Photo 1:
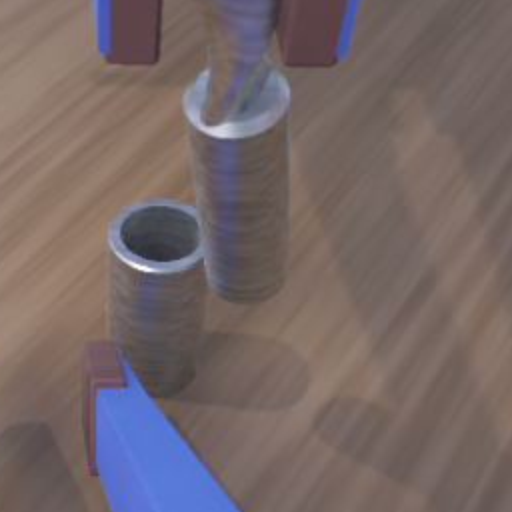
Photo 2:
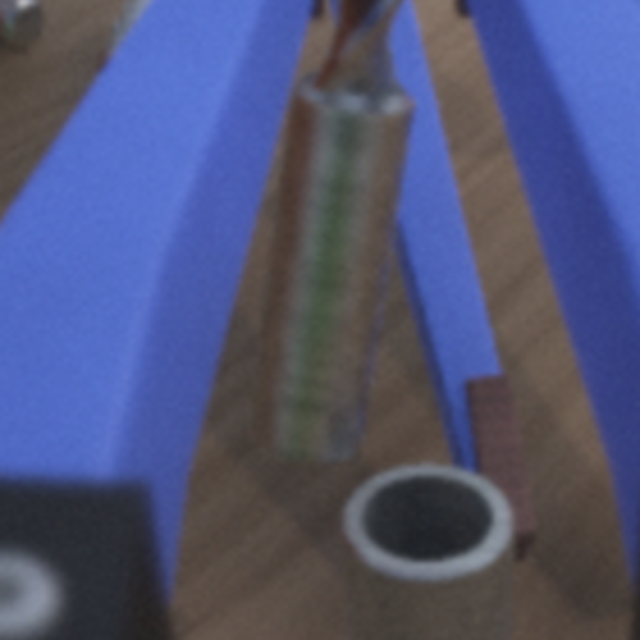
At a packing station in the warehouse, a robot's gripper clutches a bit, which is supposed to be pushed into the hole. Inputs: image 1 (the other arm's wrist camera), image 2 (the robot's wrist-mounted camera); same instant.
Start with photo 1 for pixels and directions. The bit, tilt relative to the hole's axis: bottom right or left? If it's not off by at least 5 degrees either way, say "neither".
Right

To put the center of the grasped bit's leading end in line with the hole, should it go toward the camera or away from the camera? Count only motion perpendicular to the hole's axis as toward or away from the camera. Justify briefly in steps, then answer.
Photo 1: bottom at (246, 273), hole at (161, 233)
Photo 2: bottom at (302, 444), hole at (427, 517)
Let g be the gap along the axis, d the offset away from photo 1's camera, and s the offset to the right in photo 1
s ≈ 14.3 mm
In photo 1 it looks -5.5 mm out along the axis: 0.73 g + 0.68 d - 0.04 s = -5.5
In photo 2 it looks 8.1 mm out along the axis: 0.73 g - 0.68 d + 0.07 s = 8.1
Solving: g = 1.5 mm, d = -8.8 mm
Final answer: Away

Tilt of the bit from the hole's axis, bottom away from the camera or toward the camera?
Away
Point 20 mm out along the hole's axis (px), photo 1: (168, 135)
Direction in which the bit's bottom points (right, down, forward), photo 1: [0.20, 0.50, 0.85]
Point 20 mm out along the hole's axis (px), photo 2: (425, 369)
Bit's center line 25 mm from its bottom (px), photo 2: (332, 235)
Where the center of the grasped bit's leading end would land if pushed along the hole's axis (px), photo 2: (303, 454)
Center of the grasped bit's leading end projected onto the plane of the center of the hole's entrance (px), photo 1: (245, 280)
